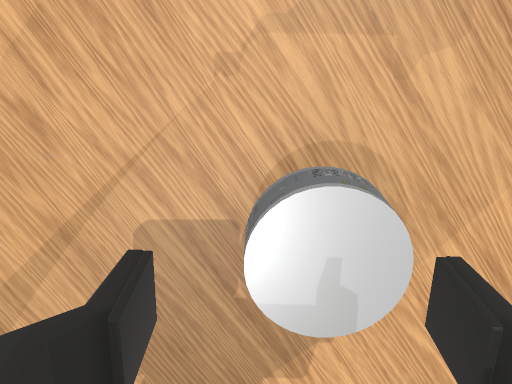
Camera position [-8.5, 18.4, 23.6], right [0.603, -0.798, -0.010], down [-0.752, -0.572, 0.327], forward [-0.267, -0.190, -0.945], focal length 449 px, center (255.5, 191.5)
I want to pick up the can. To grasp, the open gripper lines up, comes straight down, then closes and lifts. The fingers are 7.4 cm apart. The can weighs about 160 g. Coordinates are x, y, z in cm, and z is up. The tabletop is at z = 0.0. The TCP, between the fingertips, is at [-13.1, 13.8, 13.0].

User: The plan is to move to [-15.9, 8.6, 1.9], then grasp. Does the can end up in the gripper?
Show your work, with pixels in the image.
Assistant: Open fingertips: [254, 265] and [391, 268]
Their height above the table: 1.9 cm
Way in: a finger hits the can at [250, 261].
Answer: No

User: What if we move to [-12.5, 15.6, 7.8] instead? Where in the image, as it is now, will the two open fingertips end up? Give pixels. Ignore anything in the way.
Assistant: [156, 174] and [357, 178]

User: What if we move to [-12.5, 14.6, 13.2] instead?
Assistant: [140, 255] and [427, 261]

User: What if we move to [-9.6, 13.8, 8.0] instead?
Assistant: [240, 142] and [449, 146]

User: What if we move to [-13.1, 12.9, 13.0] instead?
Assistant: [182, 303] and [452, 308]

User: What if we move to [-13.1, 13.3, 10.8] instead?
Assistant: [184, 258] and [417, 263]

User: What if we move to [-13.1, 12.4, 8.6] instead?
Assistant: [213, 243] and [414, 247]
